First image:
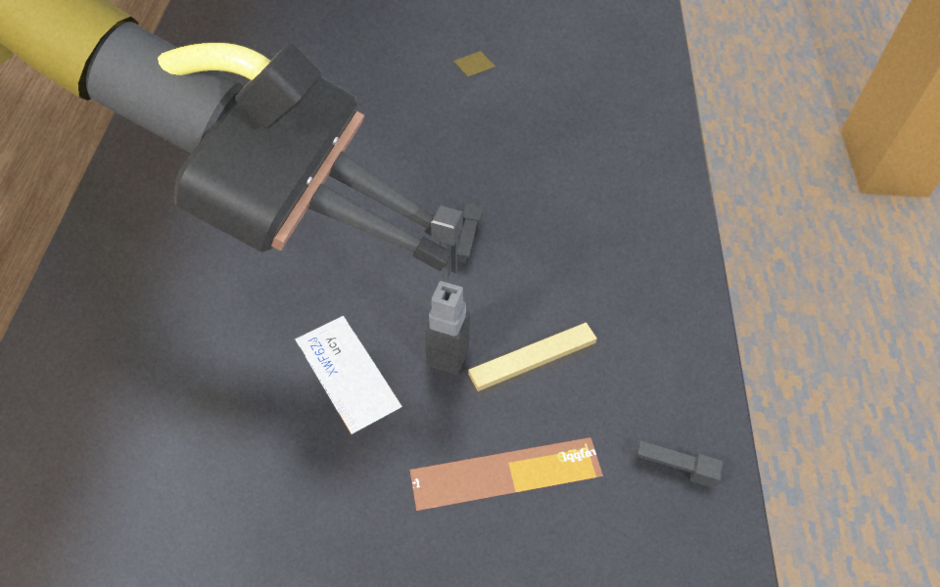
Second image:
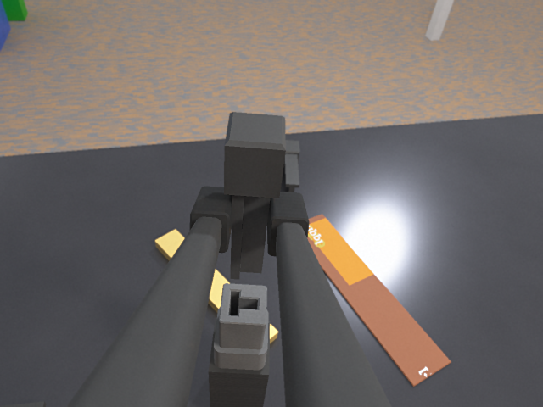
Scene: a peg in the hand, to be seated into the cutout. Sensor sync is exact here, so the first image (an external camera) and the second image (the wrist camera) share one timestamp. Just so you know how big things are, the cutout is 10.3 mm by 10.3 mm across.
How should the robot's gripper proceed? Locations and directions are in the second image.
It's lined up and straight, so push it straight in.
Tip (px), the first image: [447, 273]
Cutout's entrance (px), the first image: [447, 293]
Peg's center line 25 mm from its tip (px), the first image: [446, 248]
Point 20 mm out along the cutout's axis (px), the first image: [447, 274]
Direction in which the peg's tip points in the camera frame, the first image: [-0.02, 0.58, 0.81]
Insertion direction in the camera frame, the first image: [-0.02, 0.59, 0.81]
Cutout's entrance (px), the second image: [243, 302]
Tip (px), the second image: [246, 267]
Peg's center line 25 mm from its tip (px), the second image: [250, 214]
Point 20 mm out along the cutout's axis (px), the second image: [246, 269]
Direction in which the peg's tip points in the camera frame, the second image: [-0.09, 0.72, 0.69]
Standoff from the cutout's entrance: 21.4 mm
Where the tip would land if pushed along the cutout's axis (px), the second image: [244, 303]
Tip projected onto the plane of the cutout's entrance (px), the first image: [447, 293]

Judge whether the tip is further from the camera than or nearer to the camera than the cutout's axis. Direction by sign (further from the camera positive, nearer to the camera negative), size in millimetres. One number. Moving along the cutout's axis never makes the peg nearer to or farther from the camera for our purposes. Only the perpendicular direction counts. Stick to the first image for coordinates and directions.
-0.1
